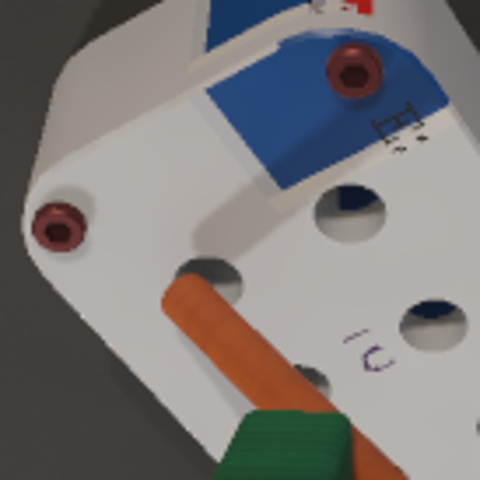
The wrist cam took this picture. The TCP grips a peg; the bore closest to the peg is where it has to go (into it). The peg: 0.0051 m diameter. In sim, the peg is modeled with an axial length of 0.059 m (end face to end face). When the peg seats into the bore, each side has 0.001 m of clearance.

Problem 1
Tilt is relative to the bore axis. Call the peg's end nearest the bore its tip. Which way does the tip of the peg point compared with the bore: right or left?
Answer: Left
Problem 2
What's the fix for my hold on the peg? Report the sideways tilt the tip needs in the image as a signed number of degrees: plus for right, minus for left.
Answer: 34°
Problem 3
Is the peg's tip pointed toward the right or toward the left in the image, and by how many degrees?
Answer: Toward the left, 34°
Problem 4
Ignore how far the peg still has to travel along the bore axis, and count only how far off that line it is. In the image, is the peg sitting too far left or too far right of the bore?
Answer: Left
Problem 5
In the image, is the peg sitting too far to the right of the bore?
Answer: No
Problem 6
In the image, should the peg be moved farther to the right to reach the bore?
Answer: Yes
